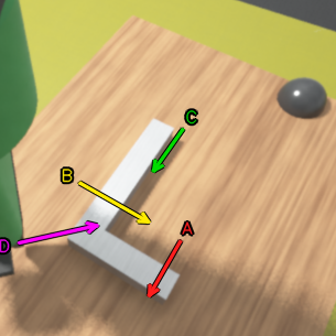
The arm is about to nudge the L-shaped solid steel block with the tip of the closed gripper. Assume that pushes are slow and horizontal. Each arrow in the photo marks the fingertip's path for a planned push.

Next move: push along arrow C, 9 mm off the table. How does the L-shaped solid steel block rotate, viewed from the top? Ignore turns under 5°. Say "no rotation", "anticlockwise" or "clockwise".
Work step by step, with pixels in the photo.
The push goes from (182, 129) to (153, 170).
In the photo, it goes mostly down.
The center of mass is at (126, 208).
The push's line passes through the center of mass.
Pushing down, through the center of mass, slides it with almost no turn.
Answer: no rotation
